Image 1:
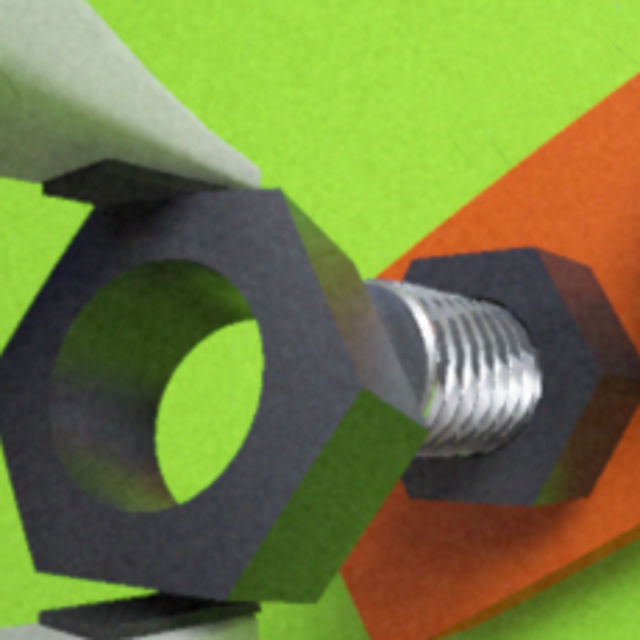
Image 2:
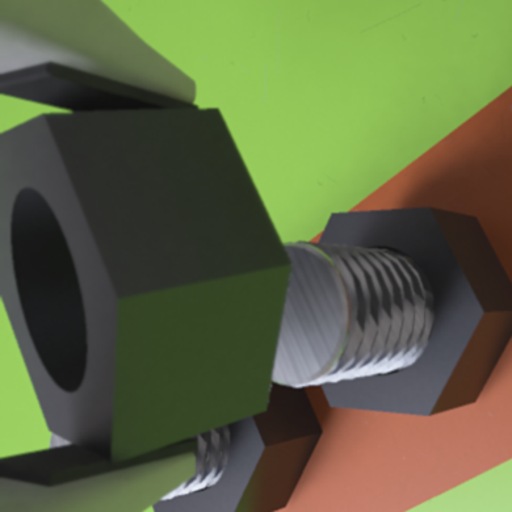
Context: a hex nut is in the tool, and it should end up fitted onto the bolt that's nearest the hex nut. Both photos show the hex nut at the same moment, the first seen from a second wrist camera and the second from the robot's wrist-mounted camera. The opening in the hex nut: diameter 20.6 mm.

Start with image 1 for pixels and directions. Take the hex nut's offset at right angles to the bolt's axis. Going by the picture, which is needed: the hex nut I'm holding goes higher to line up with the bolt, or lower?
higher
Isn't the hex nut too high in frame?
No
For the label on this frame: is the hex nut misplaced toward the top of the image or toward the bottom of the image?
Bottom
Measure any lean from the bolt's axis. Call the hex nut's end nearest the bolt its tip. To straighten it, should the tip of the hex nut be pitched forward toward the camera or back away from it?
The tip should be pitched forward toward the camera.
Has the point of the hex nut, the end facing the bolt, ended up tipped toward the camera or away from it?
Away from it
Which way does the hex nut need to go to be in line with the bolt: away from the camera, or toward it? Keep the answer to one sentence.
It needs to go toward the camera.
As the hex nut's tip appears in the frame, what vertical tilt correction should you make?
Tip tilted up
